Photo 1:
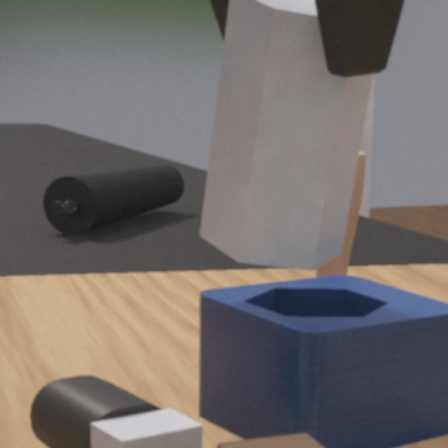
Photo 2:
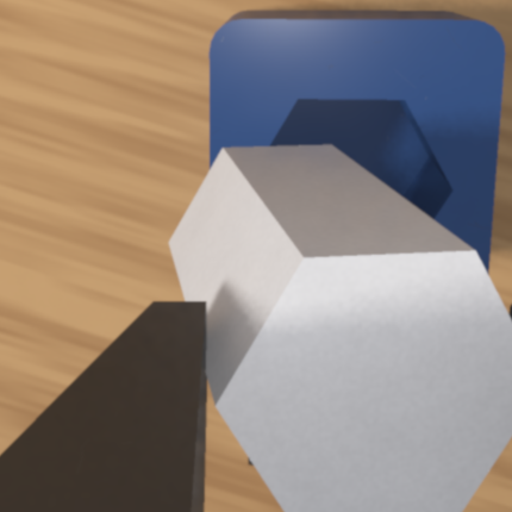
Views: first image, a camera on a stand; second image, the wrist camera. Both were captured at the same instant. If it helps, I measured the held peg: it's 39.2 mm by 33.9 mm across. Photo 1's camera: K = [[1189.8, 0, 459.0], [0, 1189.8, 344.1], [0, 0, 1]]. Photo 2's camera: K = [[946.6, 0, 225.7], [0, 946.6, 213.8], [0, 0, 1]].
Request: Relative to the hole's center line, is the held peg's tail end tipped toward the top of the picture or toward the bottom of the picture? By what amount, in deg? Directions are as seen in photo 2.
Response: 0°
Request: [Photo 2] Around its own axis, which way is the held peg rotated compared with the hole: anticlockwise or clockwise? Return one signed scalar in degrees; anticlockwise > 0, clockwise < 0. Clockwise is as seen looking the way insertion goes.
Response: 0
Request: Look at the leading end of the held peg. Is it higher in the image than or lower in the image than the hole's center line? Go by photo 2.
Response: Lower
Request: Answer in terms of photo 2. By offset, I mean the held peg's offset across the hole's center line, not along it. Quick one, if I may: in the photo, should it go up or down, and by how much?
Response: Up, 6.0 mm
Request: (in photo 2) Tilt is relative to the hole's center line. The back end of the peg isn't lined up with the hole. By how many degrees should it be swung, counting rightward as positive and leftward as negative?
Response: -11°
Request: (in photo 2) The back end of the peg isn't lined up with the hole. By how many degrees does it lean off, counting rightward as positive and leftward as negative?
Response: +11°
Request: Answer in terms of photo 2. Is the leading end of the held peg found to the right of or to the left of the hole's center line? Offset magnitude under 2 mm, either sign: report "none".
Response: Left
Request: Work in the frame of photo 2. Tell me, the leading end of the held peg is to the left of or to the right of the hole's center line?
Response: Left
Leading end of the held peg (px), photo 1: (271, 244)
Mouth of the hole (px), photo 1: (317, 301)
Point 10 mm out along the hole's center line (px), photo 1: (318, 266)
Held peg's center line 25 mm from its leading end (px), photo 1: (284, 157)
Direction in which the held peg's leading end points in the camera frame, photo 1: [-0.20, 0.90, 0.38]
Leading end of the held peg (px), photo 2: (276, 238)
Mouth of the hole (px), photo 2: (348, 189)
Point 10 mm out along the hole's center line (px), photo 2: (351, 201)
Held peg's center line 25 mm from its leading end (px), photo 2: (306, 282)
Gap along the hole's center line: 14.1 mm
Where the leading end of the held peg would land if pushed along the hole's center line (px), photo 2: (277, 218)
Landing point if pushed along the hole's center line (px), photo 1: (270, 294)
